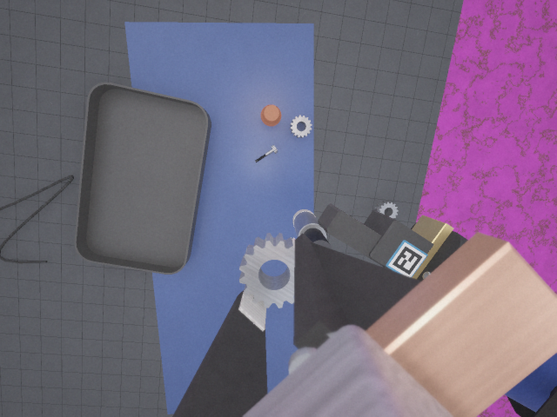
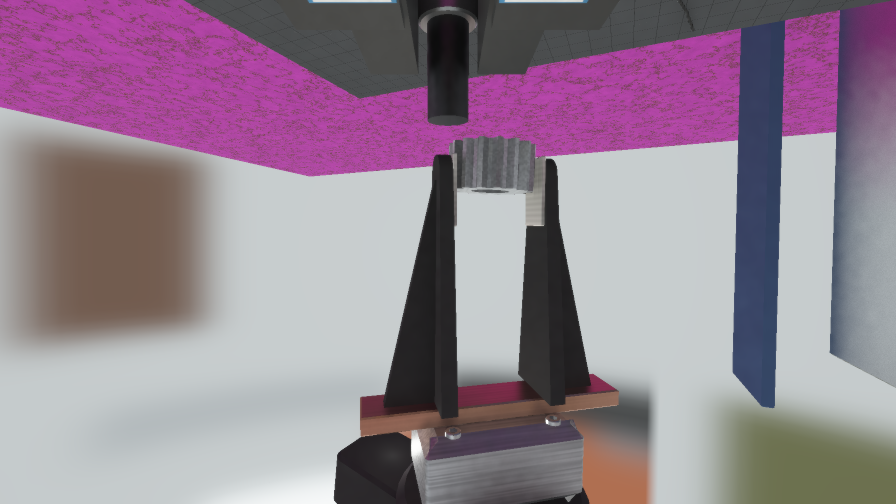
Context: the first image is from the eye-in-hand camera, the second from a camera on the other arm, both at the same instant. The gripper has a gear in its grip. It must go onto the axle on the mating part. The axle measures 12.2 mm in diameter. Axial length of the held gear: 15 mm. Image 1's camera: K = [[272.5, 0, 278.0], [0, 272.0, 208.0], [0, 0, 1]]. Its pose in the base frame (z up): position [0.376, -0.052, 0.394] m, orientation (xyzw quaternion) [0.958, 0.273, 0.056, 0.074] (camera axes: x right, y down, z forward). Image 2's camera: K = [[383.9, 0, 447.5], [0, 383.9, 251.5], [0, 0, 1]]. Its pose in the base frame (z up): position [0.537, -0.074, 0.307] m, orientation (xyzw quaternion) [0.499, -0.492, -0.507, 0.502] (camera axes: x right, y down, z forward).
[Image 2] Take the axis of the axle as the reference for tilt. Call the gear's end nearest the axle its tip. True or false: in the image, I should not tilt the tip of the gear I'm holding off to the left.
False

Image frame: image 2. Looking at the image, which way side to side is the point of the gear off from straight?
Right

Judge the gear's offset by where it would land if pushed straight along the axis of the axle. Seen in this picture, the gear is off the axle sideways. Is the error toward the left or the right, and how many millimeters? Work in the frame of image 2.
Toward the right, 14.0 mm

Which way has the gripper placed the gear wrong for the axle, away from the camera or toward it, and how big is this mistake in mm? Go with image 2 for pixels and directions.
Away from the camera, 17.7 mm.

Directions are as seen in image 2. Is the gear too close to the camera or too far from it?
Too far

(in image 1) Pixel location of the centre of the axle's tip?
(320, 252)

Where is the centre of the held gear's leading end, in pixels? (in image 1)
(273, 263)

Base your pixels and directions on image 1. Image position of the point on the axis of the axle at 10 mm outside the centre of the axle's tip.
(323, 259)

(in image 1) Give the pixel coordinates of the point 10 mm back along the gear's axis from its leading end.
(274, 270)

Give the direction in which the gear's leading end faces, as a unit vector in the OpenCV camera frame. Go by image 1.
[-0.03, -0.12, 0.99]

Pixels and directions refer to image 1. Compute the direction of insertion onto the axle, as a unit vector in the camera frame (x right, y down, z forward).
[0.00, -0.15, 0.99]

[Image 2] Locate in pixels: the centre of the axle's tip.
(448, 120)

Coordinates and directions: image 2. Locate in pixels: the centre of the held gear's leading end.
(492, 145)

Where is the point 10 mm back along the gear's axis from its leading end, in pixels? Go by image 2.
(490, 175)

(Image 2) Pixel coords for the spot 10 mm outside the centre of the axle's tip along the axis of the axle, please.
(448, 155)

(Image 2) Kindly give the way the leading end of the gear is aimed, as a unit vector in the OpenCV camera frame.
[0.04, -1.00, -0.08]

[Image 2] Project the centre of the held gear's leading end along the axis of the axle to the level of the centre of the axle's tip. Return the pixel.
(492, 133)

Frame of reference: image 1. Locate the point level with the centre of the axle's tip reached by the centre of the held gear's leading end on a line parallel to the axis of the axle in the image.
(273, 260)
